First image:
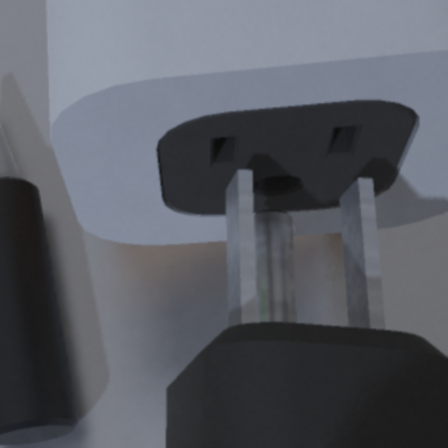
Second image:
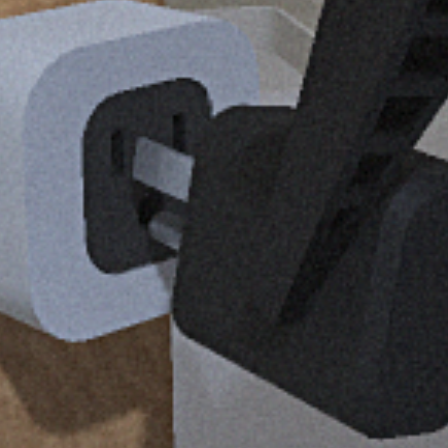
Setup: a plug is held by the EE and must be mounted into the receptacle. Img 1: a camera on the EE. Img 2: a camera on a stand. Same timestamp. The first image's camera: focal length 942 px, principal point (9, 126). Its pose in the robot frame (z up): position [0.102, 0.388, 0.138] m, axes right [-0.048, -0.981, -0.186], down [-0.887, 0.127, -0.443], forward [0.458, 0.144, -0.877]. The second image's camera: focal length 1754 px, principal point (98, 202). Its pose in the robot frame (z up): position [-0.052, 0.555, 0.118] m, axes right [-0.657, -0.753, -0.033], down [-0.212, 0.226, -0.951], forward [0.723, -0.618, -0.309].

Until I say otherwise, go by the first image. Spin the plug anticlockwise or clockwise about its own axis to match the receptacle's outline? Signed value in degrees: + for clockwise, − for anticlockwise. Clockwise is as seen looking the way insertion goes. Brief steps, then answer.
Across its tip, its midline runs from (222, 193) to (347, 202)
Matched to the receptacle, that would run from (220, 197) to (349, 198)
So it's rolled about 11° clockwise
So: -11
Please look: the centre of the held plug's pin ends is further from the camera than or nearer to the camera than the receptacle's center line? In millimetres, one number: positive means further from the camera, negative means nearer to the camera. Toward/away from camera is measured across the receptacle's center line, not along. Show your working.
The first image: tip at (284, 197), receptacle at (280, 166)
The second image: tip at (165, 188), receptacle at (150, 176)
Let g be the gap along the axis, d the offset away from the first image's camera, and s the offset to the right in the first image
s ≈ -0.1 mm
In the first image it looks 3.6 mm out along the axis: 0.92 g + 0.4 d = 3.6
In the second image it looks 1.1 mm across the axis (down is positive): 0.84 d - 0.54 s = 1.1
Solving: g = 3.4 mm, d = 1.2 mm
So: 1.2
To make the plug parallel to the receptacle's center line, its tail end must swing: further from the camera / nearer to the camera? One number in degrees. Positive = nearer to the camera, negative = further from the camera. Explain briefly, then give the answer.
Tip at (284, 197)
20 mm back along its center line: (292, 375)
If it were straight, that would be at (311, 374)
The difference has a component of 0.6 px further from the camera
At about 1.98 px/mm, that's 0.6 / 1.98 = 0.3 mm
Its tail end leans asin(0.3 / 20) = 1° that way, so its tip points nearer to the camera
So: 1
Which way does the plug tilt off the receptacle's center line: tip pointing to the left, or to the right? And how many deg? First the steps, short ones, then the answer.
Tip at (284, 197)
20 mm back along its center line: (292, 375)
If it were straight, that would be at (311, 374)
The difference has a component of 18.6 px to the left
At about 9.86 px/mm, that's 18.6 / 9.86 = 1.9 mm
Its tail end leans asin(1.9 / 20) = 5° that way, so its tip points to the right
So: Right, 5°
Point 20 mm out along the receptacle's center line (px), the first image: (306, 339)
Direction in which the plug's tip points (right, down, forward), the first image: [0.08, -0.91, 0.41]
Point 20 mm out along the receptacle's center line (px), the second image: (236, 204)
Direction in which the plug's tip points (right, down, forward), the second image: [-0.55, -0.26, 0.79]
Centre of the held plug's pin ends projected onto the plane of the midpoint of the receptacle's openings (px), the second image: (151, 184)
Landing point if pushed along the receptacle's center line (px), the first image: (280, 170)
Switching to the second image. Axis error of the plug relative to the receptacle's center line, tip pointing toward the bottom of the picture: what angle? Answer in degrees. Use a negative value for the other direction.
-4
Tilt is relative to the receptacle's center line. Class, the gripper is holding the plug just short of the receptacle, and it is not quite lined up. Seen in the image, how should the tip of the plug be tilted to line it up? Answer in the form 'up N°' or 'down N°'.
down 4°
